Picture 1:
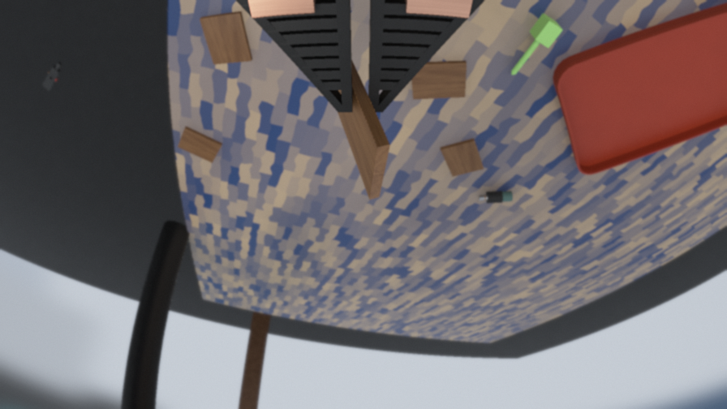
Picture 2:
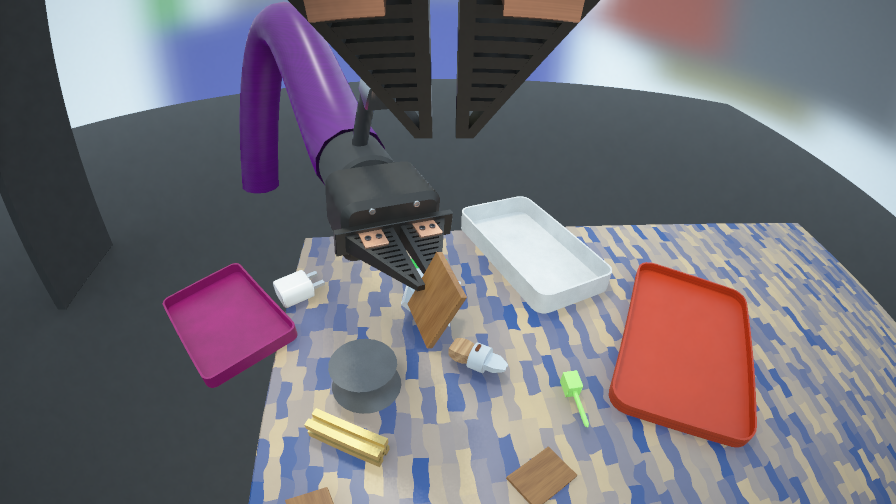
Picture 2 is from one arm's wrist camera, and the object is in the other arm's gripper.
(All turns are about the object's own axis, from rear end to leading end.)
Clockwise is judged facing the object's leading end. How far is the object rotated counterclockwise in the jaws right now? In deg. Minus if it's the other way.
-18
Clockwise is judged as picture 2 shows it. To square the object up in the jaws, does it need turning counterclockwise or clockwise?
Counterclockwise
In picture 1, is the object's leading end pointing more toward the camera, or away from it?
Away
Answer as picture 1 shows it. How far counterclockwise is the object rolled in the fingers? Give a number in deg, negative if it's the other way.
18
